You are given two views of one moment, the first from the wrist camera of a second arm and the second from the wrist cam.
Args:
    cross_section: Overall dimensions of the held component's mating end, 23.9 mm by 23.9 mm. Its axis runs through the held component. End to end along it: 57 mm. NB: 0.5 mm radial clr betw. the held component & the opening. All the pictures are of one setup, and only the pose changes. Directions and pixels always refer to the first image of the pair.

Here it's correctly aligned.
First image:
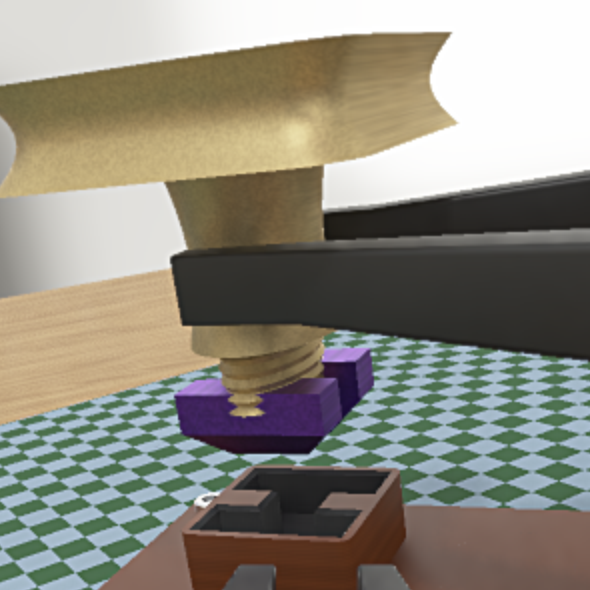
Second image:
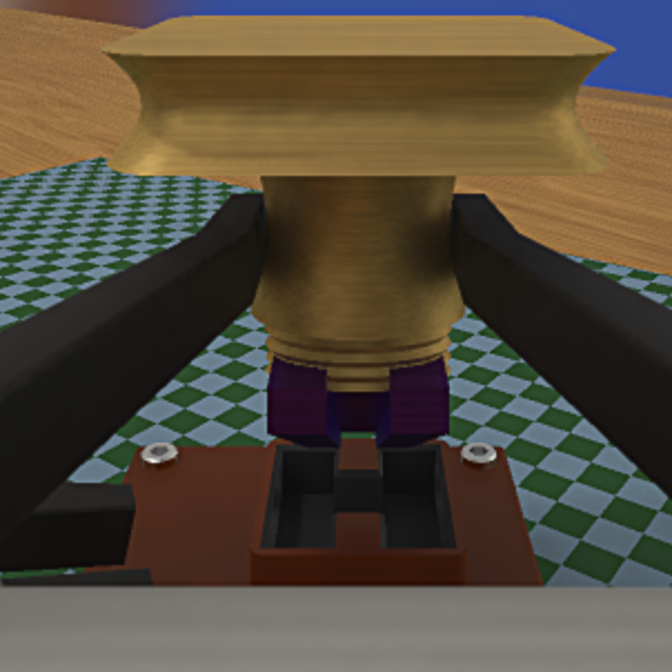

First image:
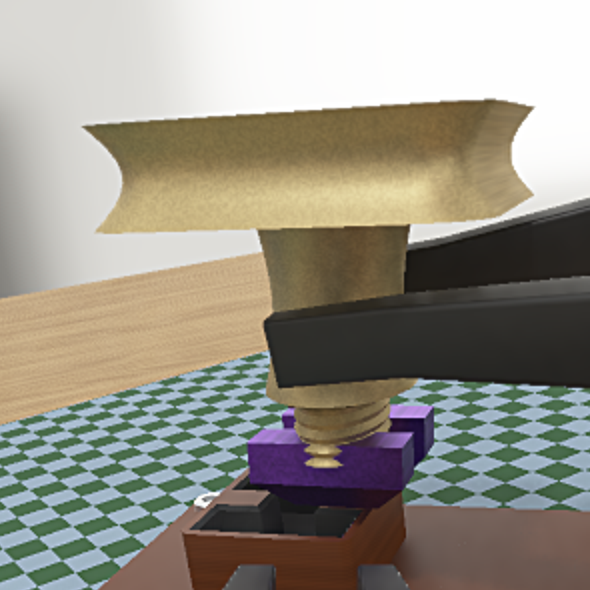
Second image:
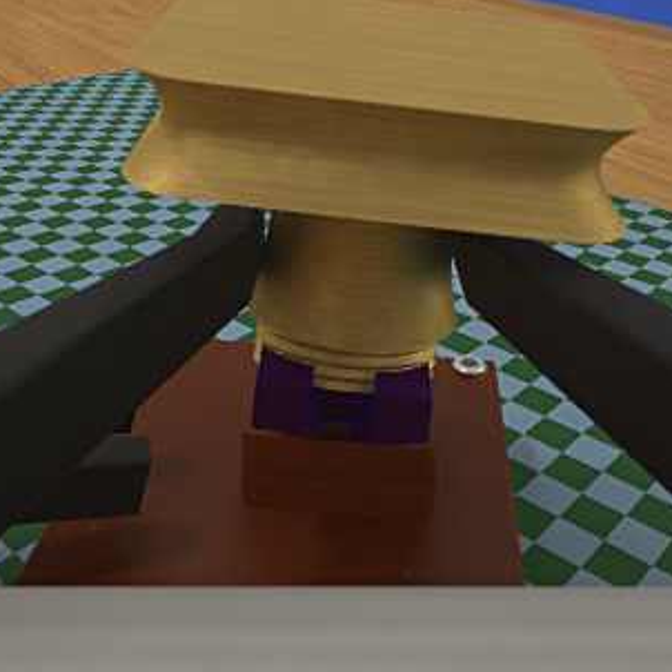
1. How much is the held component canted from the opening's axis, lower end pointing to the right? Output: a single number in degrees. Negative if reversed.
-4
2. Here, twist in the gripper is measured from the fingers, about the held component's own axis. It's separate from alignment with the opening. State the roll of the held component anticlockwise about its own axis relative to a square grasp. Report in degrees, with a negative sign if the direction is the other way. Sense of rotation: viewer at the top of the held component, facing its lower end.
0
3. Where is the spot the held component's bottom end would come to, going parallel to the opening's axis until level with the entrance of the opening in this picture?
(348, 503)

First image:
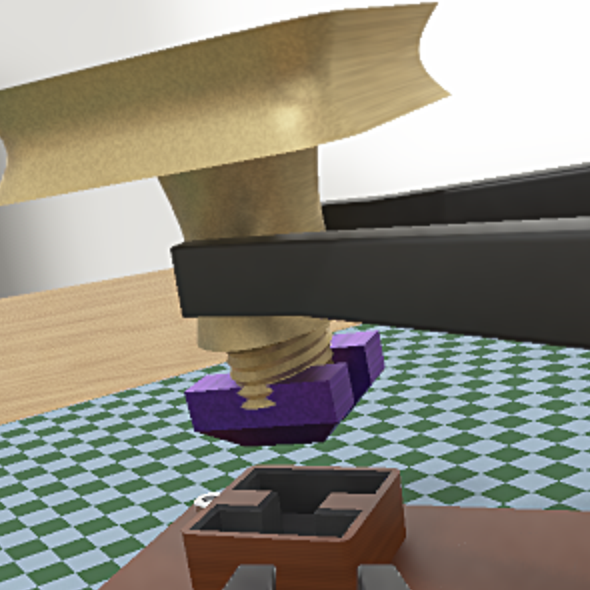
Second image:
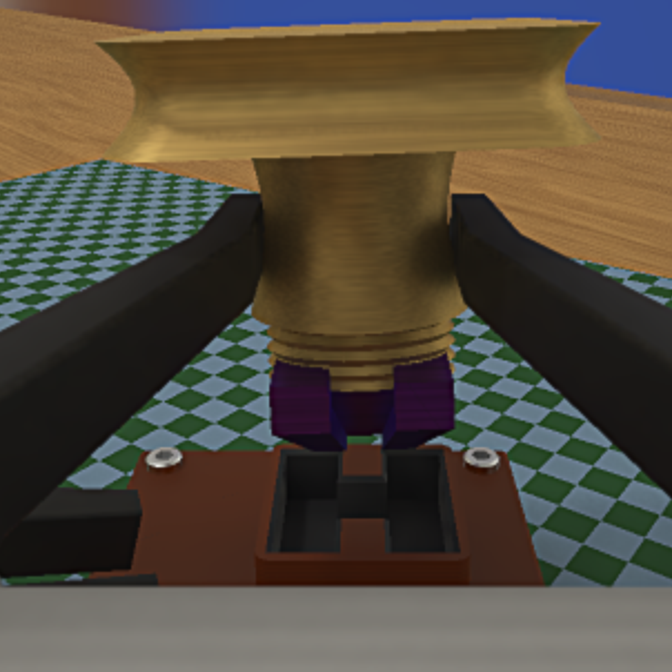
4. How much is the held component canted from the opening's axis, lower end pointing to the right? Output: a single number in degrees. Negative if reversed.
4
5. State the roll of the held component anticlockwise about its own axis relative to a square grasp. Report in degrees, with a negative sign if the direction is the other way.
0
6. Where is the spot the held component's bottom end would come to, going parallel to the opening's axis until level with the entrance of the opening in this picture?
(309, 499)

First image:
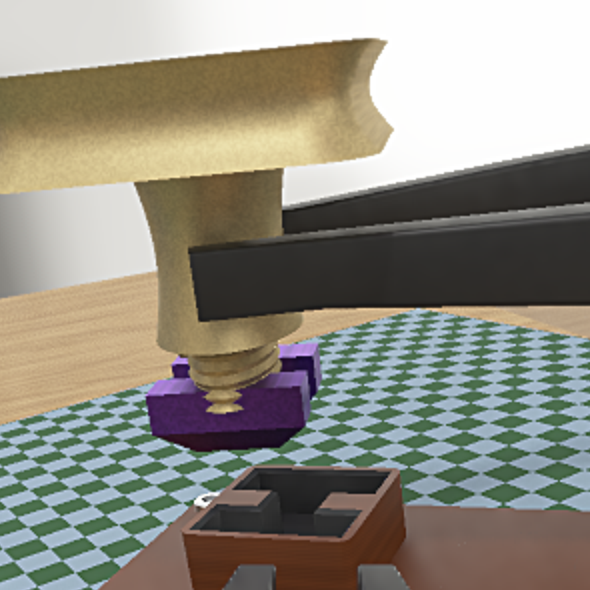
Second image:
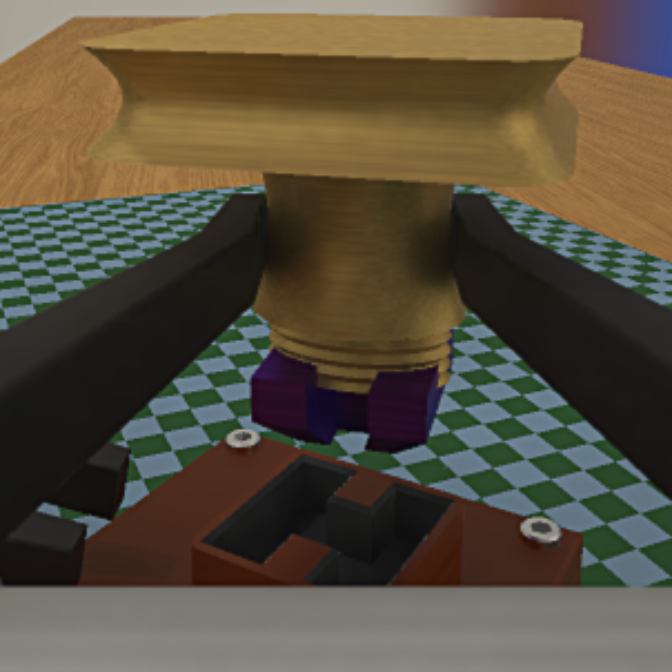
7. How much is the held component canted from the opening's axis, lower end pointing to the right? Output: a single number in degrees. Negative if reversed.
-1
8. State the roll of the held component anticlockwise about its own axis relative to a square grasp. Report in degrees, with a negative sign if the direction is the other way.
-14
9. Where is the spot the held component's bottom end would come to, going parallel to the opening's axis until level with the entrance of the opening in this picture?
(255, 497)

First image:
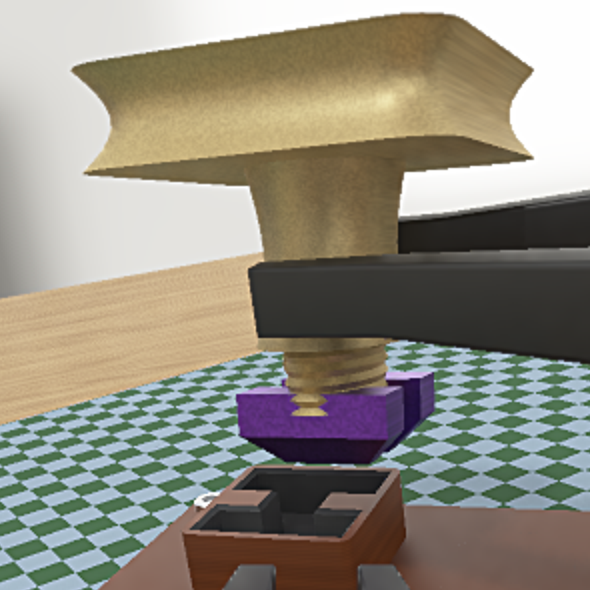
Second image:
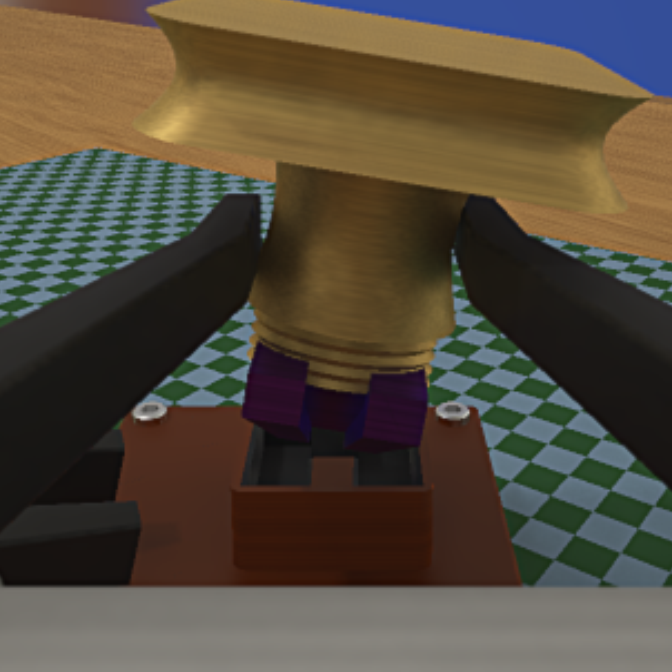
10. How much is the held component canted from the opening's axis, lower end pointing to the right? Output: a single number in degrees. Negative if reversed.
-4
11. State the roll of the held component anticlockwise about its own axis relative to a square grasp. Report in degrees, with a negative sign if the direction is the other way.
-1
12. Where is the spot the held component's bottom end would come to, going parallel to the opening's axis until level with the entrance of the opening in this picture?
(348, 502)

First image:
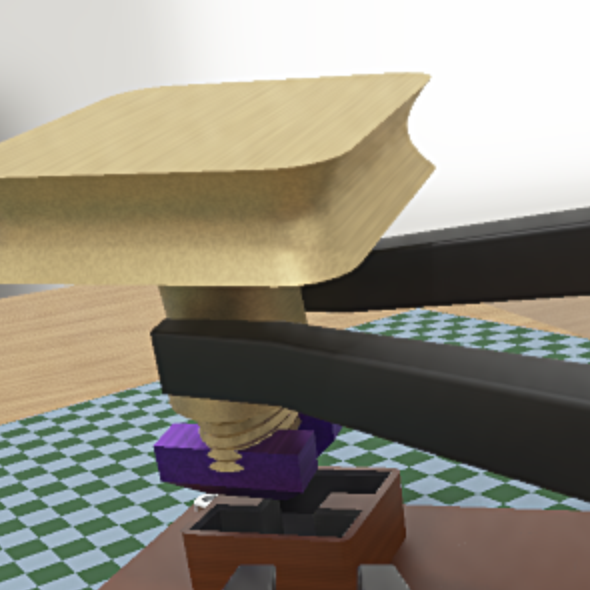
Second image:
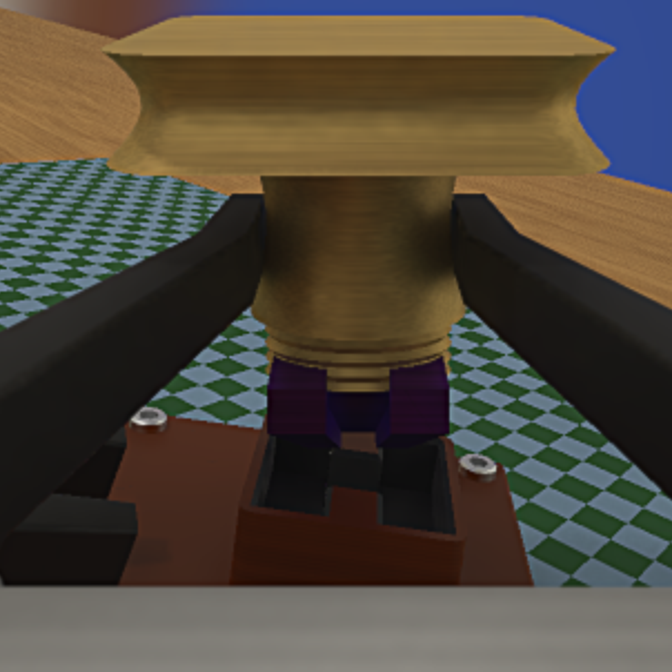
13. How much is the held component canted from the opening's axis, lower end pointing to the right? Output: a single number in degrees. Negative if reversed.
0
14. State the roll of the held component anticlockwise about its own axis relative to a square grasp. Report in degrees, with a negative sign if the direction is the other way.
0
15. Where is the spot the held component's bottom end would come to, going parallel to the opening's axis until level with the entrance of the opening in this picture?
(265, 499)
